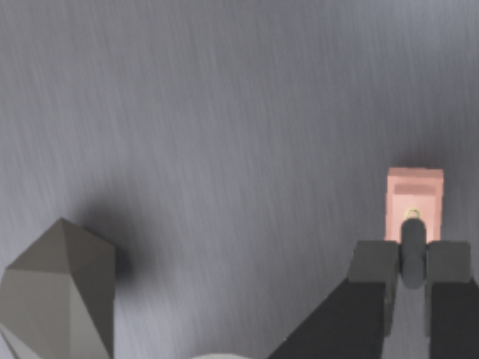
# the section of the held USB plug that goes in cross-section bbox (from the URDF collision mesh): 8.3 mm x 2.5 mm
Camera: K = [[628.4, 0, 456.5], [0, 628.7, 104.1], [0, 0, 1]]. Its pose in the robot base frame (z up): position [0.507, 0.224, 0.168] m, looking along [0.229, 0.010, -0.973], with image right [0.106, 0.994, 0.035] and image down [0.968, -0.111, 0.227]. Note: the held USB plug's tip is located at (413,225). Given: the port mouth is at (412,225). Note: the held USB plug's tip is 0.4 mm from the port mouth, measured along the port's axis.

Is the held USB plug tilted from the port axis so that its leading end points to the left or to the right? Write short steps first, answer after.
Leading end at (413,225)
20 mm back along its center line: (413,261)
If it were straight, that would be at (410,261)
The difference has a component of 3.2 px to the right
At about 4.36 px/mm, that's 3.2 / 4.36 = 0.7 mm
Its back end leans asin(0.7 / 20) = 2° that way, so its leading end points to the left
=> Left
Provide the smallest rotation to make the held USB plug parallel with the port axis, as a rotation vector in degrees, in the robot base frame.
[2, 0, 0]
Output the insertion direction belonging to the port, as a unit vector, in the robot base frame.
[0.00, 0.00, -1.00]
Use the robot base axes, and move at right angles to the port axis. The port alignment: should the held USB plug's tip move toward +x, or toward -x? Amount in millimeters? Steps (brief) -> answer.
Move to the right ≈ -0.1 mm, along [0.20, 0.98, 0.00]
Move away from the viewer ≈ 0.2 mm, along [0.98, -0.20, 0.00]
x: -0.1 × 0.2 + 0.2 × 0.98 = 0.2 mm
=> +x, 0.2 mm
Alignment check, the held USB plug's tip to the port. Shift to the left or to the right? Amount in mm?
Left, 0.1 mm
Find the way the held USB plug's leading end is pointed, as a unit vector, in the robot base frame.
[0.00, -0.04, -1.00]
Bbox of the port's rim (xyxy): [406, 209, 419, 240]
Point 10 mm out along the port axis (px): (411,242)
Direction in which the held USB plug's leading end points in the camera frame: [-0.07, -0.23, 0.97]
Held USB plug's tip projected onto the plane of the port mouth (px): (413,224)
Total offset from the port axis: 0.2 mm
